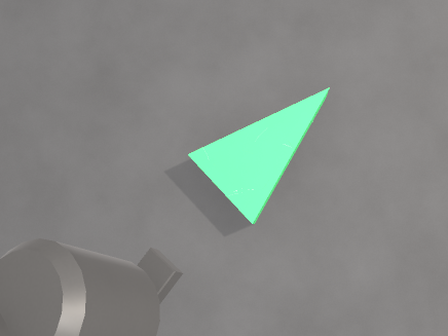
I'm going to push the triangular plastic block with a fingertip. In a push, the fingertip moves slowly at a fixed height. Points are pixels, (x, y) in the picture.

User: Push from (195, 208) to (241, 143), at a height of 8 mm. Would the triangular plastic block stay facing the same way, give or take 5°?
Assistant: No.
